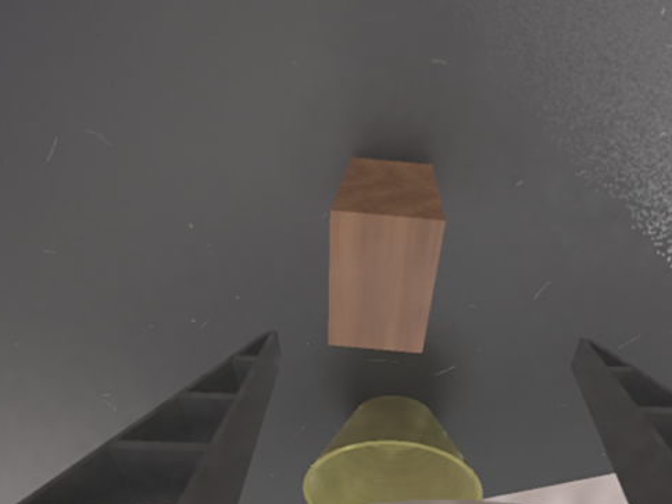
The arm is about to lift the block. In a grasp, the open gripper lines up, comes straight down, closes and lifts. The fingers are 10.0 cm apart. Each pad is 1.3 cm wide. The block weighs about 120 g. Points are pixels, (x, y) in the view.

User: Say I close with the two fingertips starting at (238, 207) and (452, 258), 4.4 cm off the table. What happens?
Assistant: It's held firmly, and lifts cleanly.
